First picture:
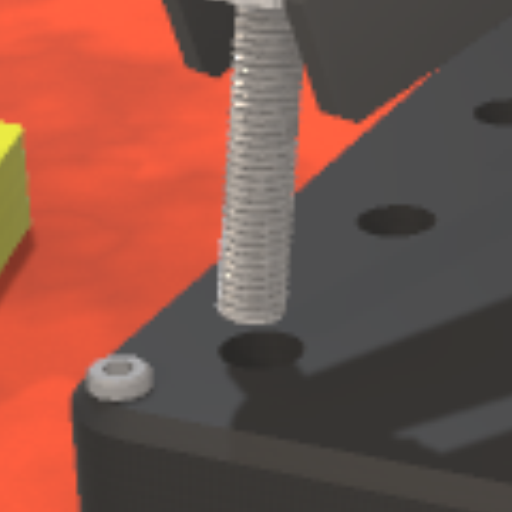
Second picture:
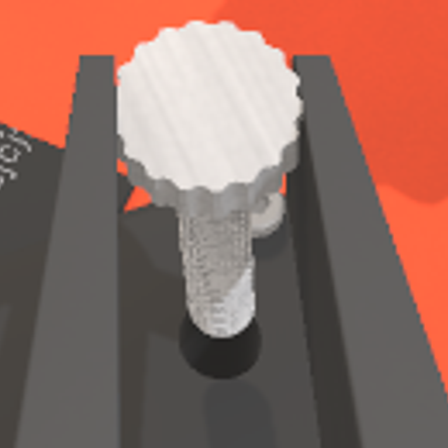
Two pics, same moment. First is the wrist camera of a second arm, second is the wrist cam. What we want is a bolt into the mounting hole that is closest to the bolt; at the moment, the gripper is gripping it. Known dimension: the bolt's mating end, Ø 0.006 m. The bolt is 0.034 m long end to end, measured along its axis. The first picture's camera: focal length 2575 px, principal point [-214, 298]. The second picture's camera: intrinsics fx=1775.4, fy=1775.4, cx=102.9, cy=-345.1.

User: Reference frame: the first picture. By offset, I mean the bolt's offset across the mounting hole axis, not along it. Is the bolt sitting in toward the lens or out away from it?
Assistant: in
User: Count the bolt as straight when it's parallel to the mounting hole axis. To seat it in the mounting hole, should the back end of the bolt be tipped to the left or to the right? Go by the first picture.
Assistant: left
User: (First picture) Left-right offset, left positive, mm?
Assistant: 1 mm
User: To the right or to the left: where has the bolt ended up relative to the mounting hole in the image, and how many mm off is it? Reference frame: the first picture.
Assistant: To the left, 1 mm
